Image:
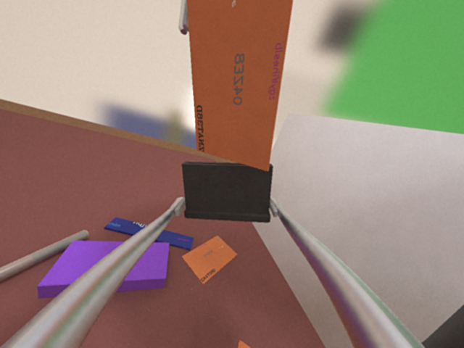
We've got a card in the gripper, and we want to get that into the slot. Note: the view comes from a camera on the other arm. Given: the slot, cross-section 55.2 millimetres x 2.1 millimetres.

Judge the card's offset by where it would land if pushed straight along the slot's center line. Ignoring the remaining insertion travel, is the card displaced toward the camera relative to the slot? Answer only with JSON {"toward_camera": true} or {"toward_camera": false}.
{"toward_camera": true}
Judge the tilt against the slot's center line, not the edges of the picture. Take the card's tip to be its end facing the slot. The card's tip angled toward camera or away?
away
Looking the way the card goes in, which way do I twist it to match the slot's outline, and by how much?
Counterclockwise, 33°
